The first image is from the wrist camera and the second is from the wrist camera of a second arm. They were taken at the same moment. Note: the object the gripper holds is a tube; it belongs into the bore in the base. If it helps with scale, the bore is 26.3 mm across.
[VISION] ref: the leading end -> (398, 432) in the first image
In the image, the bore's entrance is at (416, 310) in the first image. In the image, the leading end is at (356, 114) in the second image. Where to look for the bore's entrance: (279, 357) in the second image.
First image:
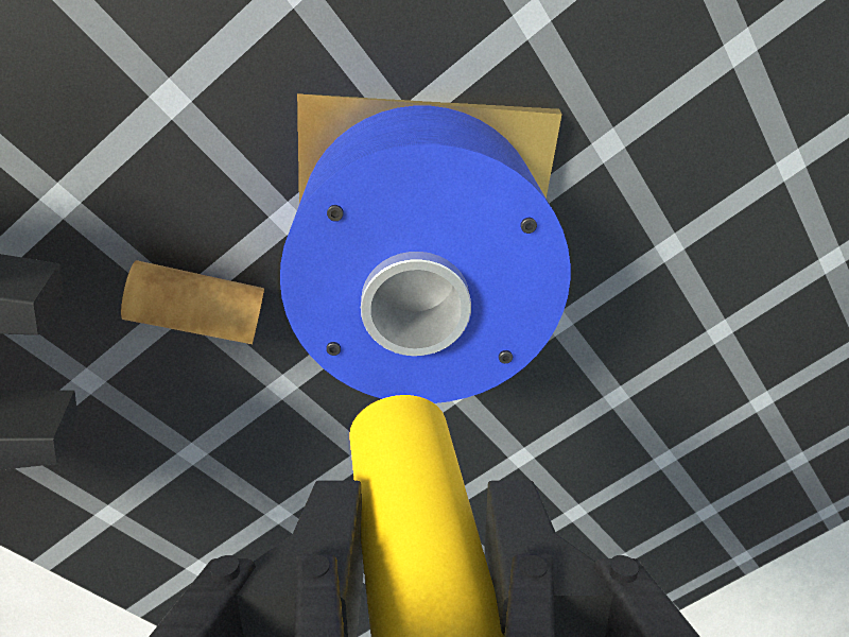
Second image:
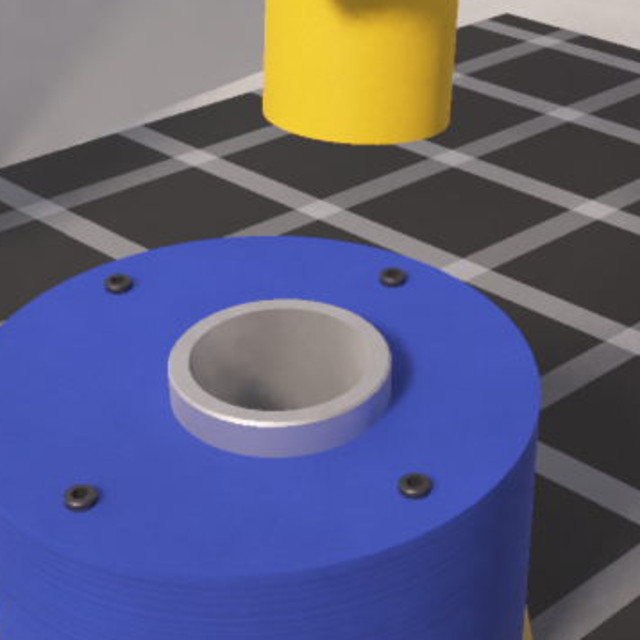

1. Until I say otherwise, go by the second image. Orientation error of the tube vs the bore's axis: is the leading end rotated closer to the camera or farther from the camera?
closer
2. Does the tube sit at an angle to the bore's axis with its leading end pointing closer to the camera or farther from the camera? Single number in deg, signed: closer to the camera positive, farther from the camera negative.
8
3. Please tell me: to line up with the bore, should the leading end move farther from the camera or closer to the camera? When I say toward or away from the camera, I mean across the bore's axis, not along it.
farther
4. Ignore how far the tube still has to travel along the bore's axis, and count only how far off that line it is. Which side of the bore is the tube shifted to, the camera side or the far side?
The camera side, 4.5 mm.
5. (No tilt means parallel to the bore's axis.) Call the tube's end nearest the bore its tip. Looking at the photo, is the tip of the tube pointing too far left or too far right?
It's pointing too far left.
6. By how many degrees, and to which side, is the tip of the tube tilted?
4° to the left
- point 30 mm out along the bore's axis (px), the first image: (419, 370)
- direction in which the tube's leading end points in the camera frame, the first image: [-0.17, -0.56, 0.81]
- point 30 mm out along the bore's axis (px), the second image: (271, 172)
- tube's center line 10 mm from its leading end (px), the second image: (360, 37)
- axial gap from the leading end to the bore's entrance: 40.4 mm
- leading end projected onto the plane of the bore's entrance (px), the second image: (359, 372)
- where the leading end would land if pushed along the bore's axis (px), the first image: (398, 342)
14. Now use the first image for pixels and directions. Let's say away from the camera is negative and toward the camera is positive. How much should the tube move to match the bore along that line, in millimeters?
+10.9 mm
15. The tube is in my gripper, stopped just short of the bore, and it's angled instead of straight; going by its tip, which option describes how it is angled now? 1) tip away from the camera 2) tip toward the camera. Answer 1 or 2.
2
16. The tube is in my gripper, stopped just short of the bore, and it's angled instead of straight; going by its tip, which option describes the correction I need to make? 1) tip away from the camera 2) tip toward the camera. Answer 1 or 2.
1
